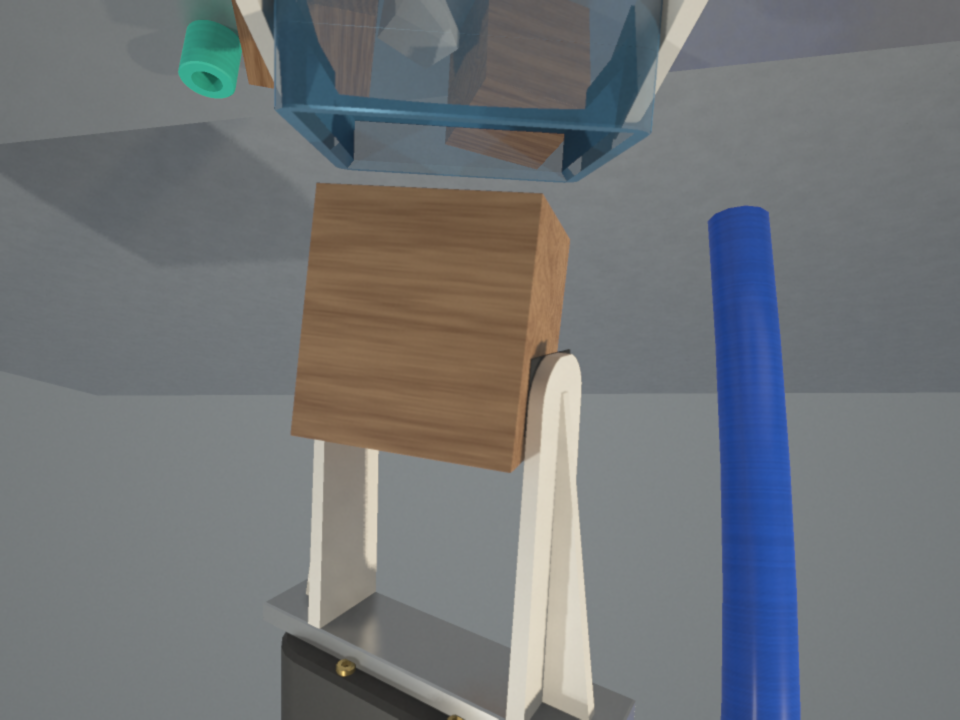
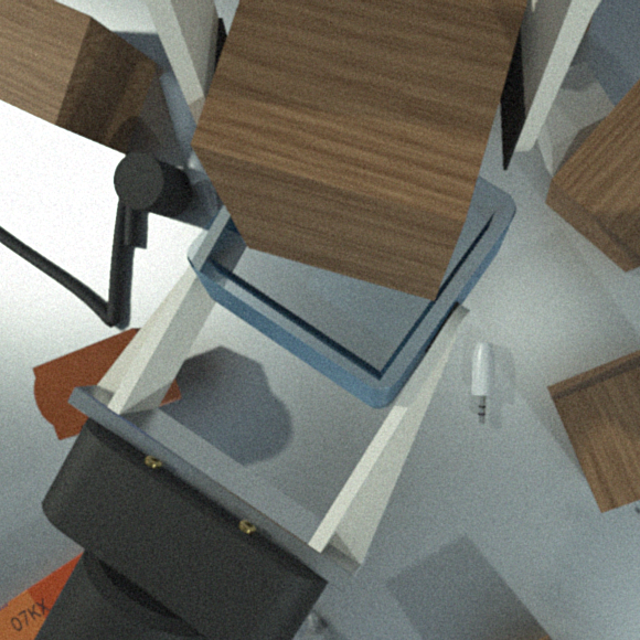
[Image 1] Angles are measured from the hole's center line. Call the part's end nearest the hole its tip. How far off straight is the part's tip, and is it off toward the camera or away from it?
6.1°, away from the camera
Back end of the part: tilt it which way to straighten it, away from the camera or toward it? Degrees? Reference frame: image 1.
Away from the camera, 6.1°
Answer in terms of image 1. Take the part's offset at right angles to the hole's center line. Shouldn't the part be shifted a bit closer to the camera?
Yes
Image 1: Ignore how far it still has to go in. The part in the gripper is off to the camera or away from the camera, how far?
Away from the camera, 7 mm.
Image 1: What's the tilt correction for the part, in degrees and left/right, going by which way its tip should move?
3.7° left
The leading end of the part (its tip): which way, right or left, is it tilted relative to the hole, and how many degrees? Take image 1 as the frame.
Right, 3.7°
